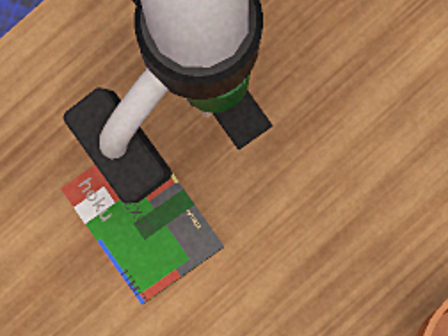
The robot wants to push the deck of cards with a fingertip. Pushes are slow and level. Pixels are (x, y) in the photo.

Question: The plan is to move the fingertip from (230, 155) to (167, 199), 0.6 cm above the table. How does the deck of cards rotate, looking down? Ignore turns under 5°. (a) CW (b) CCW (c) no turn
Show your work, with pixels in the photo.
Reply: In the photo, it goes mostly left.
The center of mass is at (143, 218).
The push's line passes through the center of mass.
Pushing left, through the center of mass, slides it with almost no turn.
Answer: c
